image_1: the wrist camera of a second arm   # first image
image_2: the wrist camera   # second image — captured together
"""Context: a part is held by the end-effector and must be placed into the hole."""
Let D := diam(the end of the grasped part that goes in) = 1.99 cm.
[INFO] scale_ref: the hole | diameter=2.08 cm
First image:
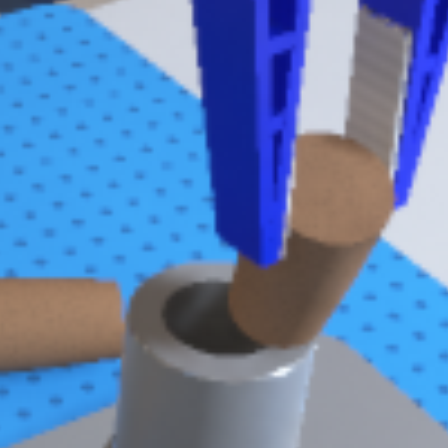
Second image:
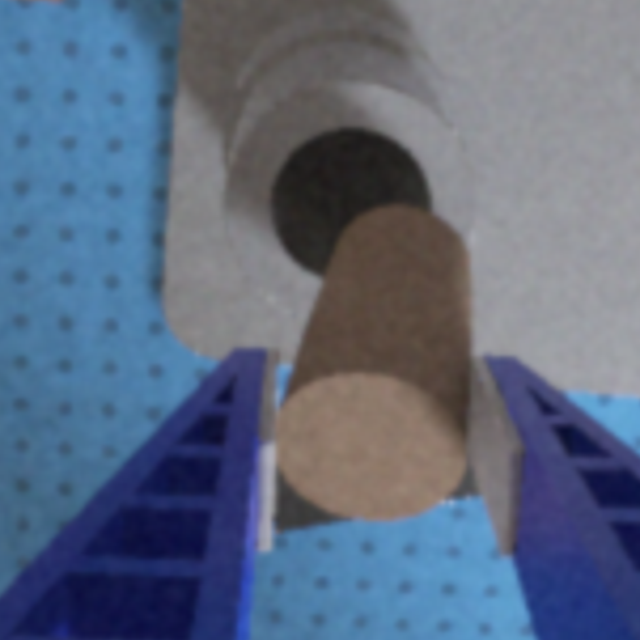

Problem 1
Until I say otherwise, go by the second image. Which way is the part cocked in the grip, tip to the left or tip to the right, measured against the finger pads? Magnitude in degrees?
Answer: 8° right

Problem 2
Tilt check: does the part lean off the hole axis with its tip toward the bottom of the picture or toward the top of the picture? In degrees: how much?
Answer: 19° up

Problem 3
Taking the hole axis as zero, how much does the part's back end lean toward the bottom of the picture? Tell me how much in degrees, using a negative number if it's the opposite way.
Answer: +19

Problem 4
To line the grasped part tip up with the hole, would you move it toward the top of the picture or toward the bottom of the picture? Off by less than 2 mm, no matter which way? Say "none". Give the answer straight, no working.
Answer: up
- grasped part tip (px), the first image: [278, 304]
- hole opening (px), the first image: [222, 317]
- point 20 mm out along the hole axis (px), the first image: [235, 223]
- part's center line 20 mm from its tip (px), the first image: [306, 240]
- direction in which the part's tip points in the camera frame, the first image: [-0.17, 0.53, 0.83]
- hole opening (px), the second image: [351, 206]
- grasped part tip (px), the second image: [403, 263]
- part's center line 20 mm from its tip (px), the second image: [385, 361]
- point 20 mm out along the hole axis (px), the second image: [356, 248]
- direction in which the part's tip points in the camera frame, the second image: [0.18, -0.63, 0.76]
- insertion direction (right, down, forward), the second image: [0.03, -0.35, 0.94]
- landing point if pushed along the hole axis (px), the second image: [401, 254]
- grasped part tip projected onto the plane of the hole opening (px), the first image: [275, 323]

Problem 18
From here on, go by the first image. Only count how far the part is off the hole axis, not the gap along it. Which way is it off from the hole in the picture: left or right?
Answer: Right

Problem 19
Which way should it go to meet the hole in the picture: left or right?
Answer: Left

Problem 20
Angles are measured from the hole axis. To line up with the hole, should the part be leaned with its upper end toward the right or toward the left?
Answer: Its upper end should be leaned toward the left.

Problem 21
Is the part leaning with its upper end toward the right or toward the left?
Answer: Its upper end is leaning toward the right.
